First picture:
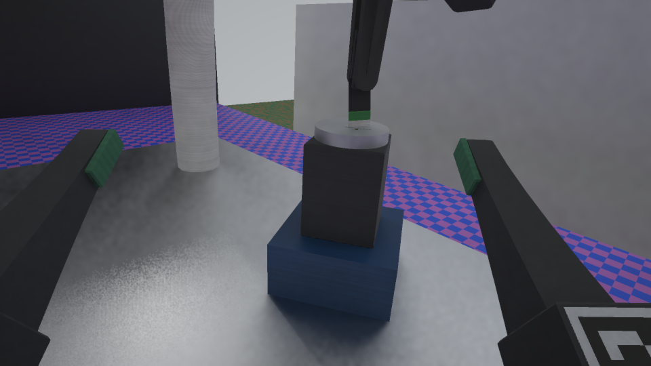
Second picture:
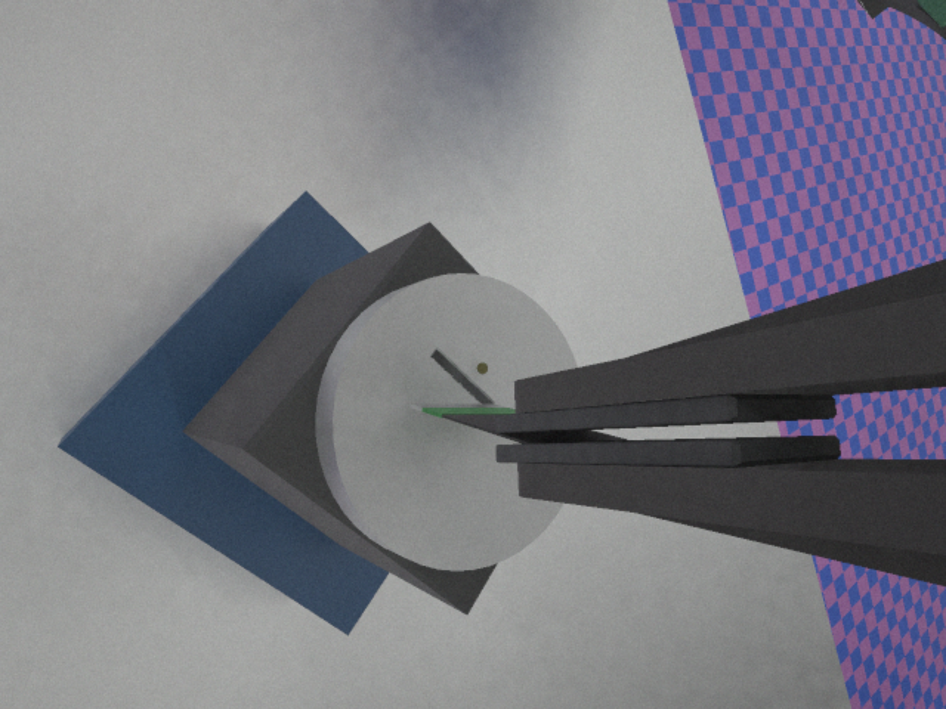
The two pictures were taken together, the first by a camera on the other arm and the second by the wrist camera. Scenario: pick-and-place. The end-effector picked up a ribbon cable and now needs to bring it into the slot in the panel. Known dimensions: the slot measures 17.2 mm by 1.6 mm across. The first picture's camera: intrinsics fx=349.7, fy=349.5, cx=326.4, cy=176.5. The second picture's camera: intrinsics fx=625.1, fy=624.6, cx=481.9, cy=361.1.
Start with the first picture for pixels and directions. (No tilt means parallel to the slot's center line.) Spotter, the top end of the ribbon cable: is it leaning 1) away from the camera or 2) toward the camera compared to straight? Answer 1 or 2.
1
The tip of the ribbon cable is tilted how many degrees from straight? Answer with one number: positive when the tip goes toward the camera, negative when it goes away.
+7°
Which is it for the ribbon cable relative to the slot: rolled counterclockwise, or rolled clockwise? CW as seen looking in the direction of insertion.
Counterclockwise
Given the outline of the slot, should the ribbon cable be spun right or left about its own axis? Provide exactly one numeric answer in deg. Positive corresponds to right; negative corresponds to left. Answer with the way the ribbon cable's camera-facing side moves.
-38
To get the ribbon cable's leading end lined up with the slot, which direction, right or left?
Left
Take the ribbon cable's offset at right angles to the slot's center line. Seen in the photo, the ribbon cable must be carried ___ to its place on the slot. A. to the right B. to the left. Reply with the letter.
B
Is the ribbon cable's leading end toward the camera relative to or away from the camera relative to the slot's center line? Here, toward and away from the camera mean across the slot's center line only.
Away
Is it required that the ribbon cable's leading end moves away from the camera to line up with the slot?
No
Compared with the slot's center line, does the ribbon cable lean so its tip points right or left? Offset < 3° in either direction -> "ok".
Right
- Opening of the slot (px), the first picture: (357, 128)
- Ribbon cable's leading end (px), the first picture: (359, 126)
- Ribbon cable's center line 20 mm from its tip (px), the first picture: (359, 95)
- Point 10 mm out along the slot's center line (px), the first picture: (359, 113)
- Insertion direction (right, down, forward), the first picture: [-0.06, 0.93, 0.37]
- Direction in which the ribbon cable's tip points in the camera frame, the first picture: [0.02, 0.97, 0.25]
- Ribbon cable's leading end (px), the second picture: (453, 405)
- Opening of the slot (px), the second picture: (469, 386)
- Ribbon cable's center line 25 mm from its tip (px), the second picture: (551, 433)
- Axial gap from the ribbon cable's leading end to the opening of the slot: 0 mm
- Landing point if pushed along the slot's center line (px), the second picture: (452, 405)
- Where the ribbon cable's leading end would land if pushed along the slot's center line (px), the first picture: (359, 126)
